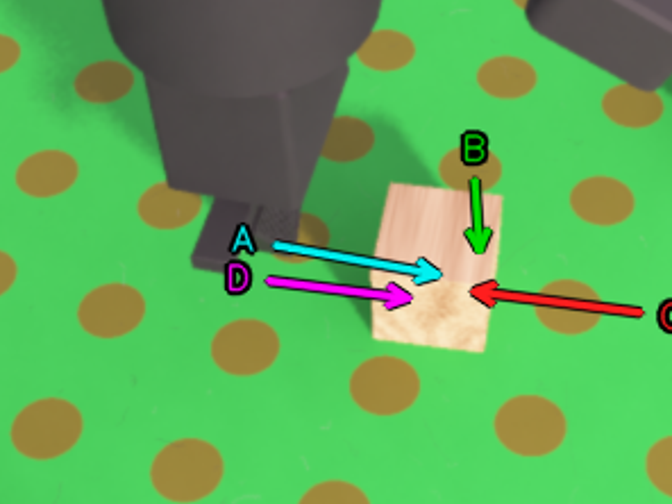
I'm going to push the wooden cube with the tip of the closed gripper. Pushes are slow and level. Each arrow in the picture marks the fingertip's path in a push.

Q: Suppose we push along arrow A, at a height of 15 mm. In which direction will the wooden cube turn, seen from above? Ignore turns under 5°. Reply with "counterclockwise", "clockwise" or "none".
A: none
